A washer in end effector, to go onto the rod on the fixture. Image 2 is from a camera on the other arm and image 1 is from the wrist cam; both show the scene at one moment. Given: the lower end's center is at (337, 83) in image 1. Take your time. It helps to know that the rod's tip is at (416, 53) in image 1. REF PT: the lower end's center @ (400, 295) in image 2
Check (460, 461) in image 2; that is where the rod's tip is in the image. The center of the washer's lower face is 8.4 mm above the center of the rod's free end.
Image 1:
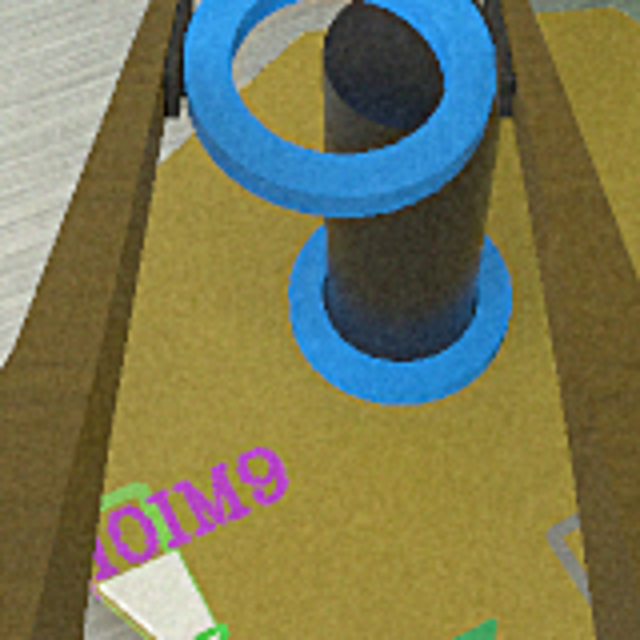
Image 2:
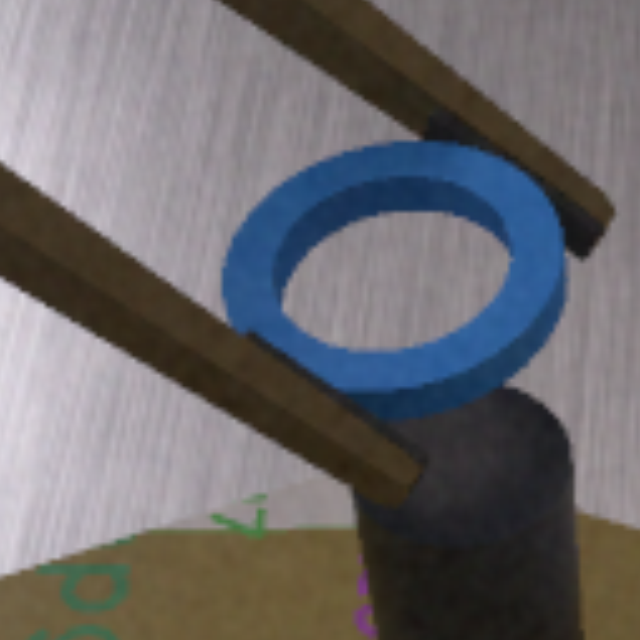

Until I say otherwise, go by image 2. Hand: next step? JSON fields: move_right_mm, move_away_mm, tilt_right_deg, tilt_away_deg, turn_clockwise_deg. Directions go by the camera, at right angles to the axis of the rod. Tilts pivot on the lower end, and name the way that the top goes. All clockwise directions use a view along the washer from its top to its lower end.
{"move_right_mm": 3.5, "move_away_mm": -13.0, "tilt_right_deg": 5, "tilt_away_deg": 1, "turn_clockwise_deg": 0}
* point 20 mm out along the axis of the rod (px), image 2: (440, 295)
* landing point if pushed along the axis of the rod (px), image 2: (409, 363)
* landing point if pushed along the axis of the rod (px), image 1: (338, 132)
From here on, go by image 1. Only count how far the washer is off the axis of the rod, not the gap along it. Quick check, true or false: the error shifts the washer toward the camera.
True
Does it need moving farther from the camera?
Yes.
